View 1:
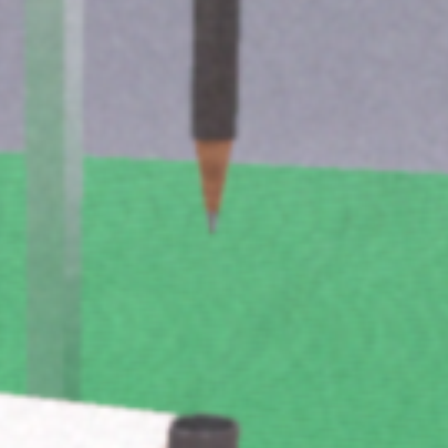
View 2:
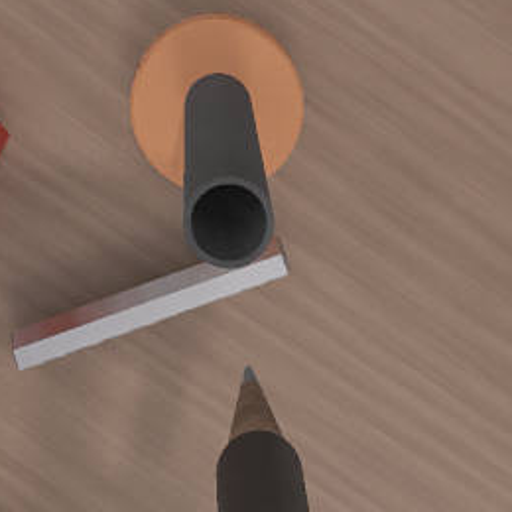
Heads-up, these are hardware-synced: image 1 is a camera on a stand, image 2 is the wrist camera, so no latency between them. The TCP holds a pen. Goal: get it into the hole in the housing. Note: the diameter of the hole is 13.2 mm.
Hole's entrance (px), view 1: (203, 424)
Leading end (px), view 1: (211, 234)
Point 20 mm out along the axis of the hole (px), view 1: (205, 333)
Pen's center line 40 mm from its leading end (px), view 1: (215, 41)
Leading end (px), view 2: (248, 369)
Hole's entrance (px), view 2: (228, 222)
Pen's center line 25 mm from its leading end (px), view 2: (262, 503)
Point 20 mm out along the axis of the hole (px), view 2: (234, 279)
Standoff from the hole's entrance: 41.0 mm
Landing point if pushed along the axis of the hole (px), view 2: (234, 231)
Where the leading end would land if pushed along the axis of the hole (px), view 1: (207, 422)
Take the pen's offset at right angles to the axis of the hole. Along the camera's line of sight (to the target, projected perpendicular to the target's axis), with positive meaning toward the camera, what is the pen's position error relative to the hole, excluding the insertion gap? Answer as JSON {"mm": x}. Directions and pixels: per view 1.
{"mm": -1.4}
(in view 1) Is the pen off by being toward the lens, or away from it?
Away from the lens, 1.4 mm.
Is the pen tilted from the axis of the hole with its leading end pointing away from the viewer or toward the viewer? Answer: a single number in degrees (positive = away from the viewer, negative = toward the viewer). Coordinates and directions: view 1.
0.0
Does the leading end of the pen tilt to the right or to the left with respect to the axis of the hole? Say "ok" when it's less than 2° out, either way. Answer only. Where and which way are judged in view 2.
ok
